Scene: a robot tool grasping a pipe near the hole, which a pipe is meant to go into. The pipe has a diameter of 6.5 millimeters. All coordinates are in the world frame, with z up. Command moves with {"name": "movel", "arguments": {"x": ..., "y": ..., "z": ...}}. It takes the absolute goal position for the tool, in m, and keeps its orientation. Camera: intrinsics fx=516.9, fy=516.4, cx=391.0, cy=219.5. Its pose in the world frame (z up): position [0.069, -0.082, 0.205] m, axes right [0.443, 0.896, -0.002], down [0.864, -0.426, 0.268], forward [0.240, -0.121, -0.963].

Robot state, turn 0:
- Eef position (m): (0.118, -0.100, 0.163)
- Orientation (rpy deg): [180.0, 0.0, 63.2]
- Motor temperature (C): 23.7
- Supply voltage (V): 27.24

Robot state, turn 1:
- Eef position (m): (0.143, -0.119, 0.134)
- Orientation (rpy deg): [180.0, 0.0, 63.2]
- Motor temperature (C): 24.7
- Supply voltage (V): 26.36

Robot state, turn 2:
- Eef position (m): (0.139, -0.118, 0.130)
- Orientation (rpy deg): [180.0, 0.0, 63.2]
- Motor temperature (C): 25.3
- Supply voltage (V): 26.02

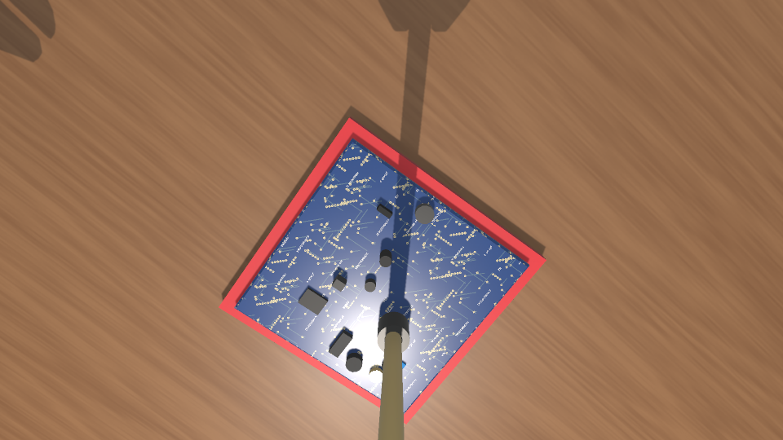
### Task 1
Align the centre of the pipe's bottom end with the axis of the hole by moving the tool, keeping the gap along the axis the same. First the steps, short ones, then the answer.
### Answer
Now at (0.139, -0.118, 0.130)
Move by (0.001, 0.000, 0.000)
x: 0.139 + 0.001 = 0.140
y: -0.118 + 0.000 = -0.118
z: 0.130 + 0.000 = 0.130
Final answer: {"name": "movel", "arguments": {"x": 0.140, "y": -0.118, "z": 0.130}}
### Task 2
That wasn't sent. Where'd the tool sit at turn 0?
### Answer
(0.118, -0.100, 0.163)
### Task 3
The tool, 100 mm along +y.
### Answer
{"name": "movel", "arguments": {"x": 0.139, "y": -0.018, "z": 0.130}}
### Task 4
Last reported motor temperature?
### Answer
25.3 C
